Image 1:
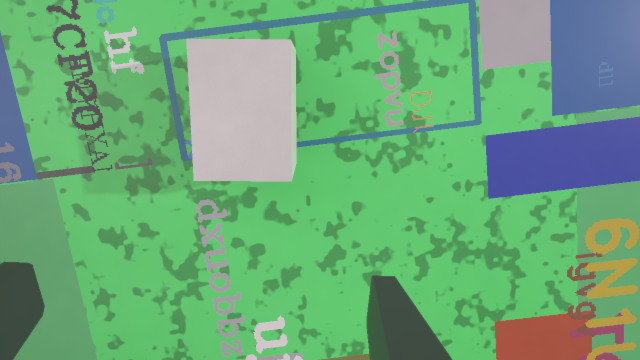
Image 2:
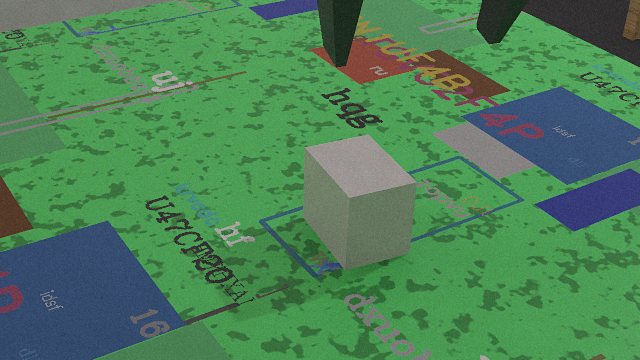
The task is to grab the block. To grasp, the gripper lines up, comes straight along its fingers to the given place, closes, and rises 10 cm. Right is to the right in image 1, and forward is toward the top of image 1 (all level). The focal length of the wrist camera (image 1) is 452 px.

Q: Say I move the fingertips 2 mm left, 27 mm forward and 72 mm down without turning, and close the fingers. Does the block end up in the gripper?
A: No

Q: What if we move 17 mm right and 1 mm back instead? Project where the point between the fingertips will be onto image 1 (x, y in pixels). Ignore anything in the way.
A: (282, 294)

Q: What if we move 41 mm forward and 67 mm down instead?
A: (245, 94)

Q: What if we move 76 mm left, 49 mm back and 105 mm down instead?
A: (100, 290)

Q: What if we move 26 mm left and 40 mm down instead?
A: (149, 233)

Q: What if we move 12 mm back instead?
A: (207, 341)

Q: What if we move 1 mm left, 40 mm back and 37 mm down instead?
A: (238, 357)

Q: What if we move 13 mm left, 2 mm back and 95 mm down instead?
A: (229, 197)
